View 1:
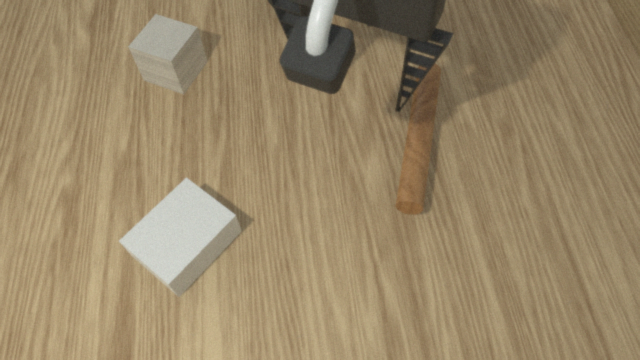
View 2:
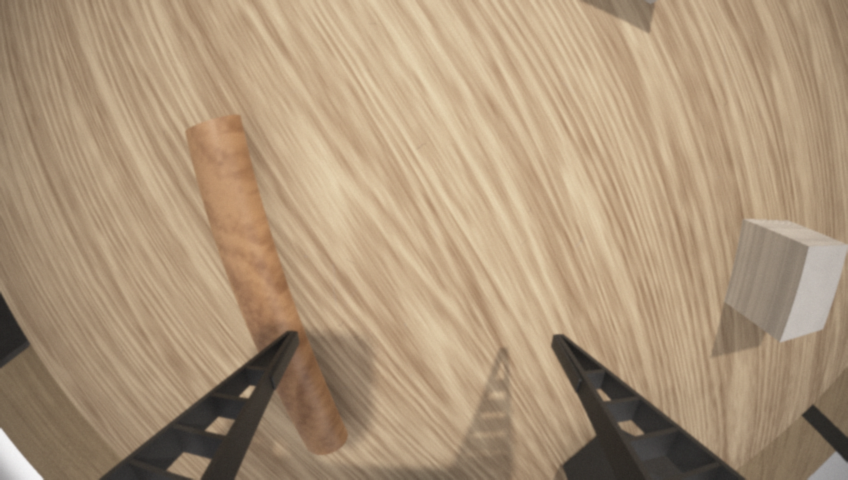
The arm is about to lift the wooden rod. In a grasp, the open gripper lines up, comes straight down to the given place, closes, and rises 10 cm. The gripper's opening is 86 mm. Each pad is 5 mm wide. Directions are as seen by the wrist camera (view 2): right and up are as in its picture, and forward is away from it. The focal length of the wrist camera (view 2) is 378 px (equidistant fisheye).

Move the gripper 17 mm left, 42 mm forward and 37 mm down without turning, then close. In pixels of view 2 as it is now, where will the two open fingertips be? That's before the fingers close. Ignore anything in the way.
[299, 387] and [482, 393]

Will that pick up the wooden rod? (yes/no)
no

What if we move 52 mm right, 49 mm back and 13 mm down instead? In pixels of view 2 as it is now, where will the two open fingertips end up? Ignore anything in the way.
[469, 452] and [754, 401]

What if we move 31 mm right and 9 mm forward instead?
[392, 334] and [618, 329]

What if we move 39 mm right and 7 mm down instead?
[414, 361] and [644, 350]

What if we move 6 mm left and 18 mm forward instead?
[299, 325] and [522, 329]

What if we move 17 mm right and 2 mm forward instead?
[349, 338] and [594, 335]

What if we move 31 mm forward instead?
[322, 318] and [527, 321]
